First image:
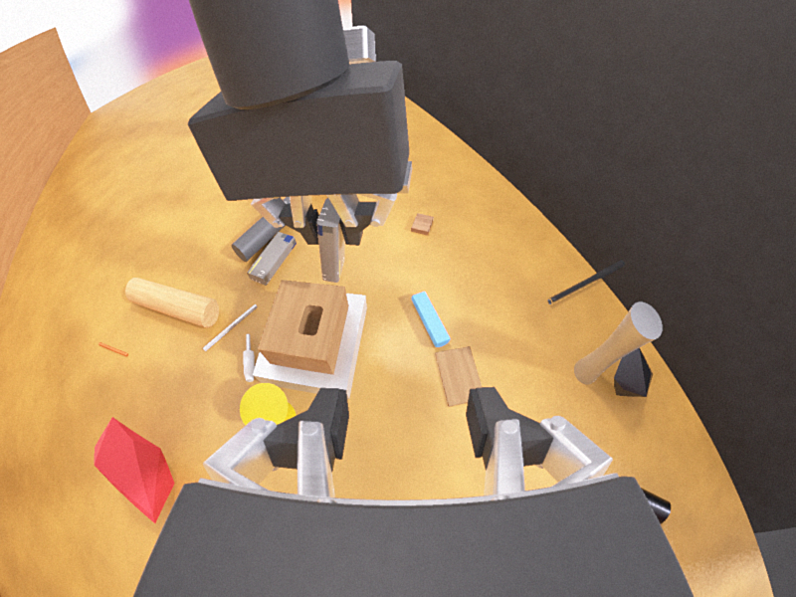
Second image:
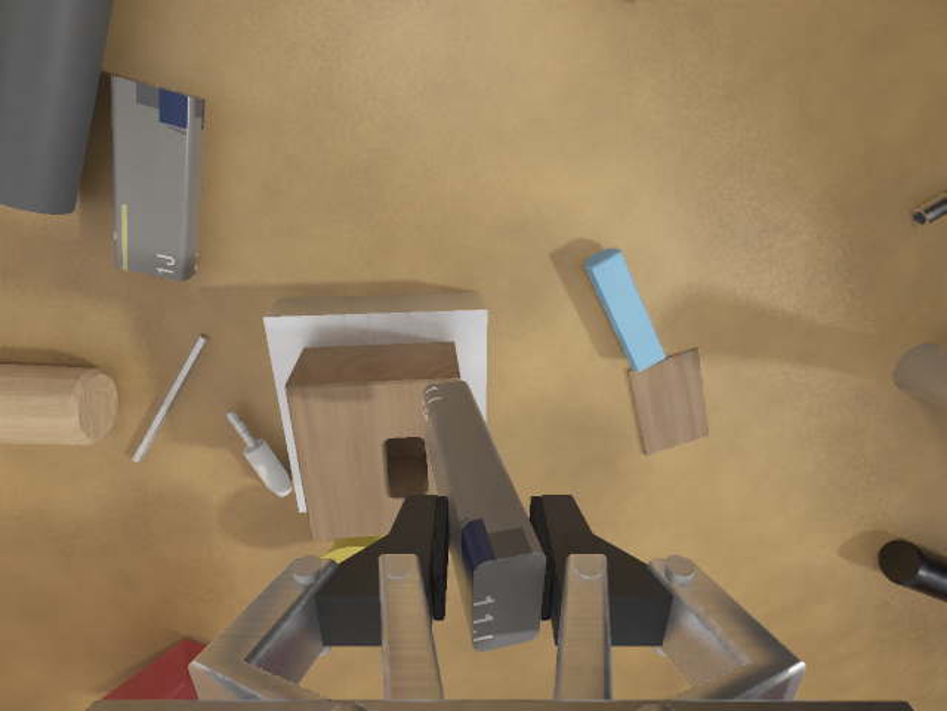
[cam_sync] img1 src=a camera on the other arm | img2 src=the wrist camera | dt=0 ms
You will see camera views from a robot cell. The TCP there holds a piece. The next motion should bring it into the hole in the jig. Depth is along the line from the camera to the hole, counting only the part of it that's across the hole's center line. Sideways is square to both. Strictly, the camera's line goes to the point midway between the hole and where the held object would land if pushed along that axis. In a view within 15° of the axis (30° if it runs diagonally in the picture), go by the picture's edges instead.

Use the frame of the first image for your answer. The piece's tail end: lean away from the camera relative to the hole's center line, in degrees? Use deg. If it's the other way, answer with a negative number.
-5
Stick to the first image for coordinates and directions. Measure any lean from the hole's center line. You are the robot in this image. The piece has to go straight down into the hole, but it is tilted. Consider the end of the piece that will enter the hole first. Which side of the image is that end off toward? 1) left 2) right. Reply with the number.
1
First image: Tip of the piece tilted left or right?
Left
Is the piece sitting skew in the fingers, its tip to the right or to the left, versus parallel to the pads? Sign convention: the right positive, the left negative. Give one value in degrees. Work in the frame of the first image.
-13
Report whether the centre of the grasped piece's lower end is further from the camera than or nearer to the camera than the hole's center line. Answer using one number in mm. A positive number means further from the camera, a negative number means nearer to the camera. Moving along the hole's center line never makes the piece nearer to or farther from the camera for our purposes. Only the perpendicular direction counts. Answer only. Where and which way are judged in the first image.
+21.6
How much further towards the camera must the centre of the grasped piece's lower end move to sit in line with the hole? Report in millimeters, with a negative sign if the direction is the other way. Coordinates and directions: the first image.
+21.6
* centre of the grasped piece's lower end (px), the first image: (333, 268)
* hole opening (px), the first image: (310, 319)
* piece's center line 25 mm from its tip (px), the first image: (332, 247)
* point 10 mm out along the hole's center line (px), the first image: (307, 313)
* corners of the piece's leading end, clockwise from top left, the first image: (328, 254), (345, 257), (338, 283), (321, 280)
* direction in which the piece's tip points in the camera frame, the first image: [-0.13, 0.49, 0.86]
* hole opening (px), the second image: (405, 468)
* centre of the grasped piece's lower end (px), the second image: (446, 418)
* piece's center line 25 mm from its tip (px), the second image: (466, 478)
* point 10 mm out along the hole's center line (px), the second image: (404, 488)
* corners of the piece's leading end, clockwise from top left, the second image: (422, 384), (469, 379), (469, 449), (425, 455)
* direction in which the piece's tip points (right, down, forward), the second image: [-0.23, -0.44, 0.87]
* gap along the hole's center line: 21.7 mm
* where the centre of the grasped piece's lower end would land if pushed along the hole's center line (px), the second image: (443, 381)
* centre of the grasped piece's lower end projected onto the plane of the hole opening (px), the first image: (337, 285)
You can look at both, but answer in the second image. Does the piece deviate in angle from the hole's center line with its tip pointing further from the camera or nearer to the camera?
nearer
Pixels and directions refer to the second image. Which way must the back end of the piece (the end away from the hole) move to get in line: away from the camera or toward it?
Toward it
